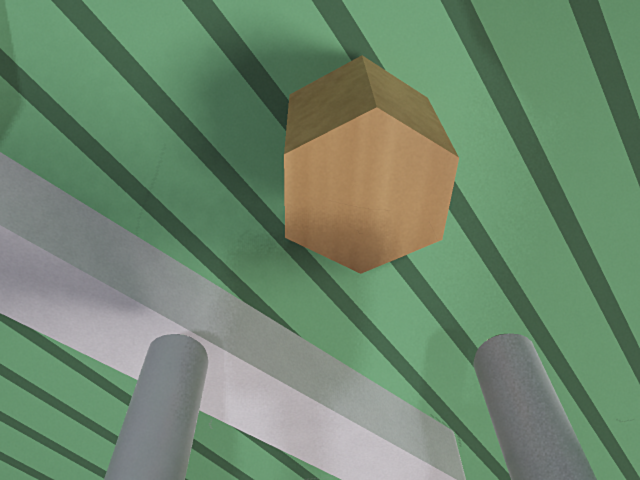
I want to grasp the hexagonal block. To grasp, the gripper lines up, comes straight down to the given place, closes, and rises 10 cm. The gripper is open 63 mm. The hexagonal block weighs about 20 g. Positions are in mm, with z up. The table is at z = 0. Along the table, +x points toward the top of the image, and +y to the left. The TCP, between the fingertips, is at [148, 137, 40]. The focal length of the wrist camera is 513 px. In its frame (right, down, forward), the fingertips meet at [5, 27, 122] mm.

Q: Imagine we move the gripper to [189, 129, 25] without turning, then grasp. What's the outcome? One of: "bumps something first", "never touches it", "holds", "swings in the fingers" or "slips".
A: holds

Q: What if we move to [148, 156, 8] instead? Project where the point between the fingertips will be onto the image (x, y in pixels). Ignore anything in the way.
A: [269, 268]

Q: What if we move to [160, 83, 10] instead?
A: [534, 237]

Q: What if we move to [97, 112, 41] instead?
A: [423, 470]

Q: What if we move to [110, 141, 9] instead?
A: [321, 360]
